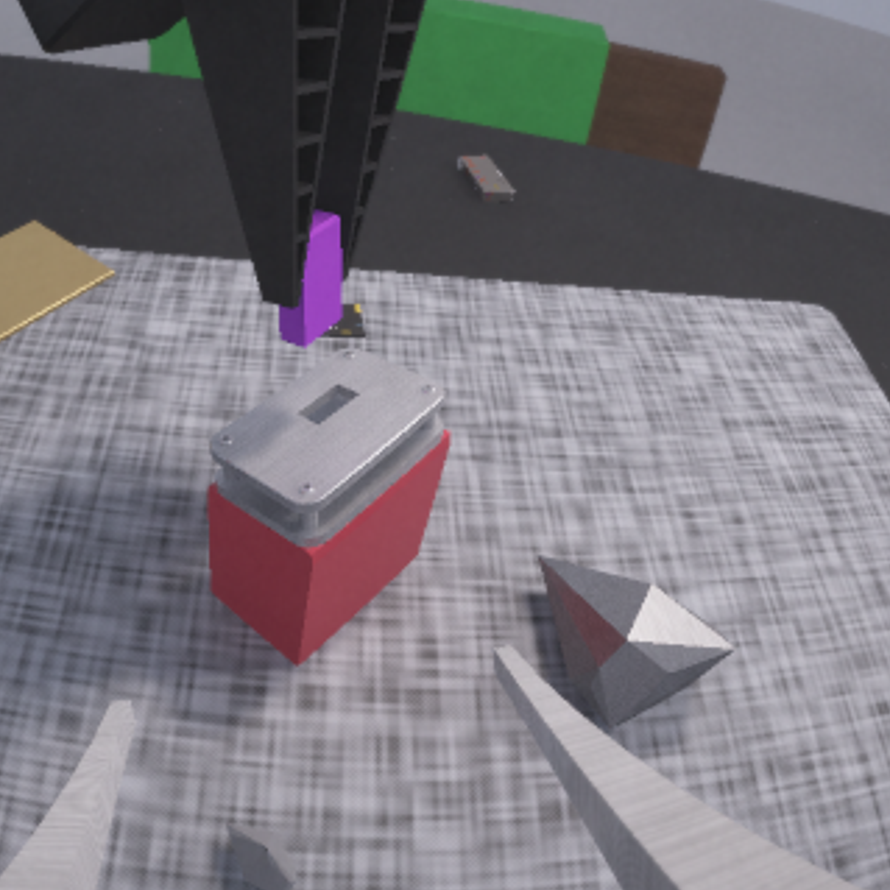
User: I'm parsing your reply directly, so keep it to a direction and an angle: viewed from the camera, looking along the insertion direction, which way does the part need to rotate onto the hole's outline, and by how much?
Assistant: clockwise 9°
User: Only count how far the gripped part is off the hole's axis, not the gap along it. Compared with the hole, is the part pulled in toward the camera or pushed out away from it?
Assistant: Pulled in
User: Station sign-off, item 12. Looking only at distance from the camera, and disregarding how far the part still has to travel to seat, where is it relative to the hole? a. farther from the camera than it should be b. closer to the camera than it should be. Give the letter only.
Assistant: b
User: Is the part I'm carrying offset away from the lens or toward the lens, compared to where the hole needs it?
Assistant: It's offset toward the lens.
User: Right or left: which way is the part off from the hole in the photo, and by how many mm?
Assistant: Left, 3.5 mm
